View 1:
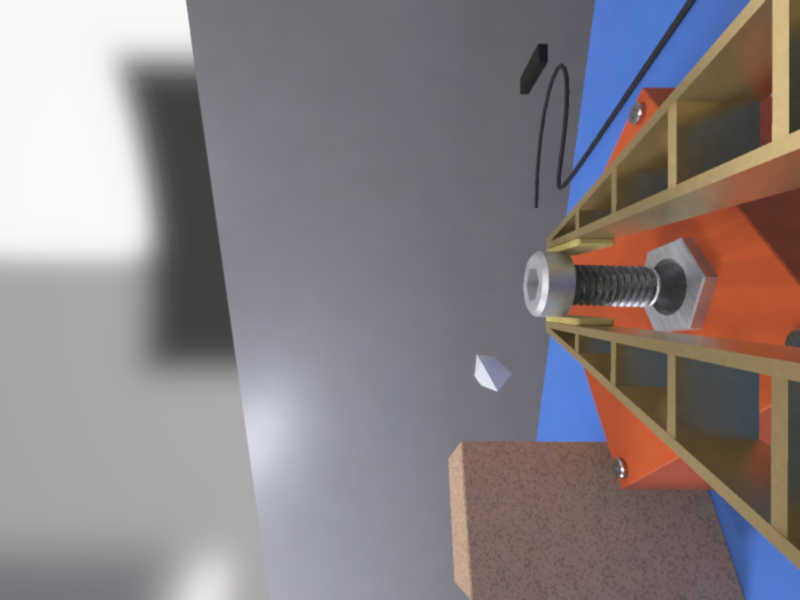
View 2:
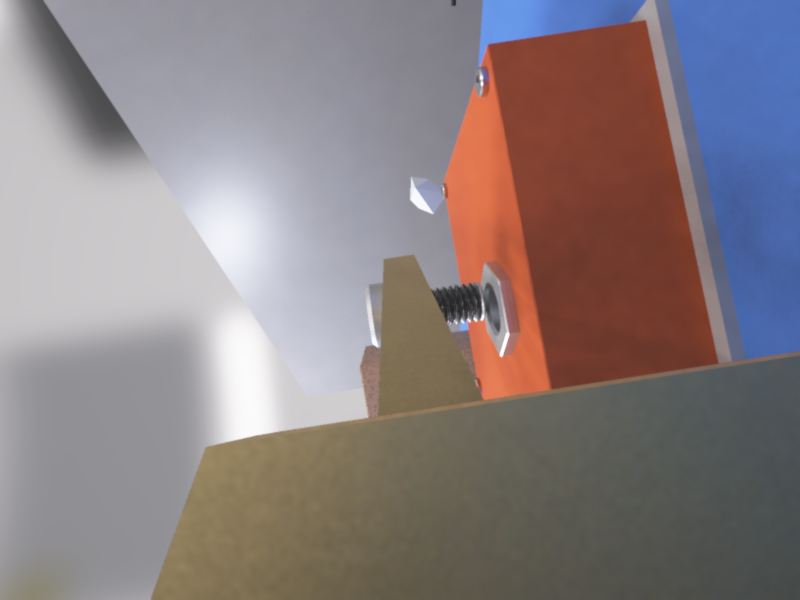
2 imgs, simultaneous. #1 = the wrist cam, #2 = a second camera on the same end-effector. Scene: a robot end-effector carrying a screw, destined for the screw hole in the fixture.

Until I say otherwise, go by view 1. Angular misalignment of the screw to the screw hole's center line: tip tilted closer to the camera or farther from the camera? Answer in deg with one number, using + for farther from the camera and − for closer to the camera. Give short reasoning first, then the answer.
If it were straight, the screw would be seen about 58° from end-on
It's seen about 58° from end-on
Its tail end leans 58 - 58 = 0°
So: 0
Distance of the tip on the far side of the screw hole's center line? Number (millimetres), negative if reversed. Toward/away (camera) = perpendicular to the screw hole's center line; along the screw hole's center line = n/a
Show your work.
View 1: tip at [648, 286], screw hole at [666, 286]
View 2: tip at [480, 300], screw hole at [492, 309]
Let g be the gap along the axis, d the offset away from view 1's camera, and s the offset downward in view 1
s ≈ 0.0 mm
In view 1 it looks 4.3 mm out along the axis: 0.83 g + 0.55 d = 4.3
In view 2 it looks -3.0 mm across the axis (down is positive): -0.64 d + 0.77 s = -3.0
Solving: g = 2.1 mm, d = 4.7 mm
So: 4.7
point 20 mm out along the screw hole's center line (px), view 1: [592, 286]
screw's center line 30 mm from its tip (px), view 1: [542, 284]
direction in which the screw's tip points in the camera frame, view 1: [1.00, 0.03, 0.00]
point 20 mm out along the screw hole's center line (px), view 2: [422, 320]
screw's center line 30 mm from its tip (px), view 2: [379, 315]
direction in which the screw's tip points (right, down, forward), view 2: [0.99, -0.14, 0.03]
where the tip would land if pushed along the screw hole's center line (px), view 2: [487, 299]
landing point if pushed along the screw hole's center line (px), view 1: [655, 286]
